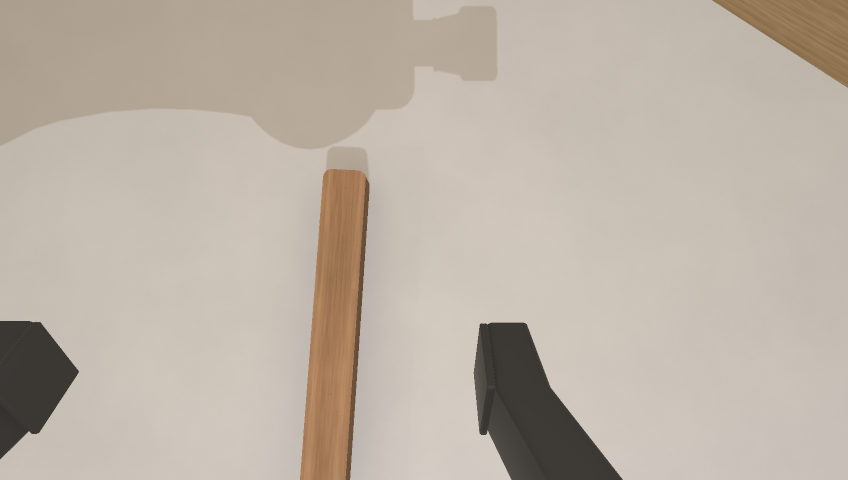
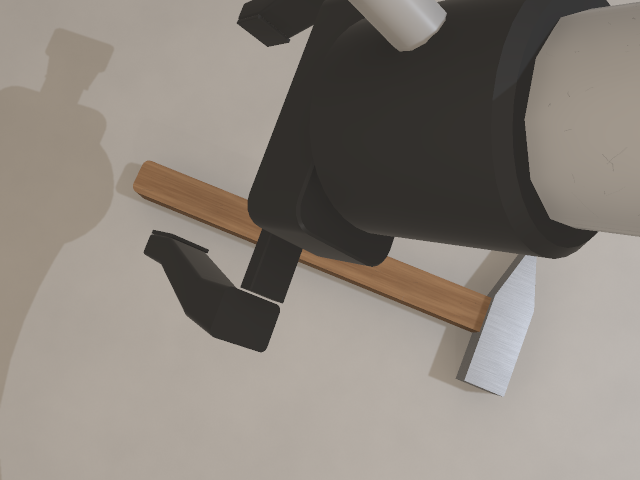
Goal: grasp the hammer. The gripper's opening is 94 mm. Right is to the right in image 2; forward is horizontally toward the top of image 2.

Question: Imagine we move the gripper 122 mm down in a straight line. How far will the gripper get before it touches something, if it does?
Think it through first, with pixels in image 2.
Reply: Path of the gripper's tip: [212, 133] to [247, 201]
Height above the table: 147 mm to 25 mm
Nothing is in the way.
Answer: All the way
